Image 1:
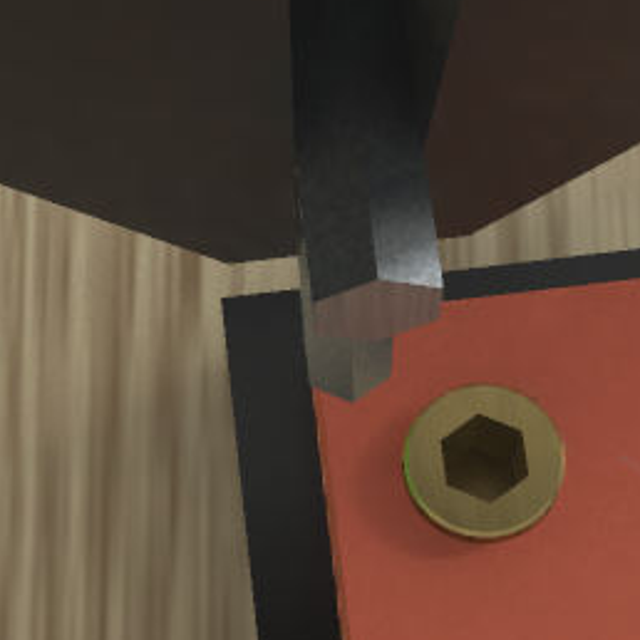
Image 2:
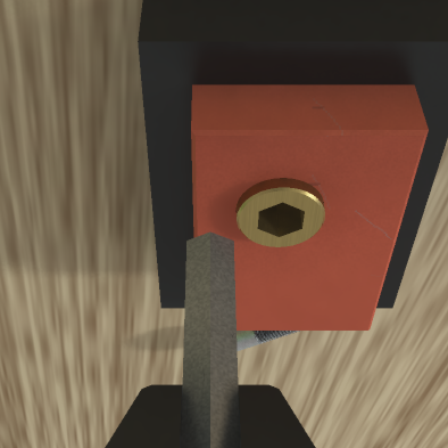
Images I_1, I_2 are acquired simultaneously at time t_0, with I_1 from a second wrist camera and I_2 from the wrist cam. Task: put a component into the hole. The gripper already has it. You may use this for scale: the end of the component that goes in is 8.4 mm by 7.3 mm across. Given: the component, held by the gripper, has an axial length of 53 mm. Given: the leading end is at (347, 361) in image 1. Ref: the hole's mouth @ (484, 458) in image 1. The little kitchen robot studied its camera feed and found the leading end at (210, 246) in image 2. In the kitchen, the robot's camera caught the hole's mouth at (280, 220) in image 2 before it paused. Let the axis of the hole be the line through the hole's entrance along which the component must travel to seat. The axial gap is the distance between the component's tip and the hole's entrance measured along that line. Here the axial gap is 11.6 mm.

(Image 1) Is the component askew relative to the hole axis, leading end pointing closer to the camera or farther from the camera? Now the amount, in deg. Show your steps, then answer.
If it were straight, the component would be seen about 22° from end-on
It's seen about 22° from end-on
Its rear end leans 22 - 22 = 0°
Answer: 0°

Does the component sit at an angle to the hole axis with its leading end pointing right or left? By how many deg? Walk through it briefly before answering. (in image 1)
Leading end at (347, 361)
50 mm back along its center line: (341, 35)
If it were straight, that would be at (341, 35)
The difference has a component of 0.0 px right
At about 16.98 px/mm, that's 0.0 / 16.98 = 0.0 mm
Its rear end leans asin(0.0 / 50) = 0° that way
Answer: 0°

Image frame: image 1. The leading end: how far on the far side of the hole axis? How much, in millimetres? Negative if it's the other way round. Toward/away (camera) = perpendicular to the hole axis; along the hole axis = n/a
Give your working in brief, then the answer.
Image 1: leading end at (347, 361), hole at (484, 458)
Image 2: leading end at (210, 246), hole at (280, 220)
Let g be the gap along the axis, d the offset away from image 1's camera, and s the offset to the right in image 1
s ≈ -13.6 mm
In image 1 it looks 5.6 mm out along the axis: 0.33 g + 0.94 d + 0.13 s = 5.6
In image 2 it looks 3.2 mm out along the axis: 0.75 g - 0.62 d + 0.23 s = 3.2
Solving: g = 11.6 mm, d = 3.8 mm
Answer: 3.8

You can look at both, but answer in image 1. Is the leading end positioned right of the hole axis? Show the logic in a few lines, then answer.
Leading end at (347, 361), hole at (484, 458)
Gap along the axis ≈ 11.6 mm
Pushed straight in, it lands at (348, 407)
Its miss has a component of 140.8 px left
Scale that way ≈ 10.35 px/mm
Offset = 140.8 / 10.35 = 13.6 mm
Answer: no
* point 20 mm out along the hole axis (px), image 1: (503, 380)
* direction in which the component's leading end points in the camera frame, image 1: [0.03, 0.22, 0.98]
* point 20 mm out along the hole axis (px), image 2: (289, 315)
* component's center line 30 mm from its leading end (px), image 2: (210, 426)
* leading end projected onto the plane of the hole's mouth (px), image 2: (210, 193)
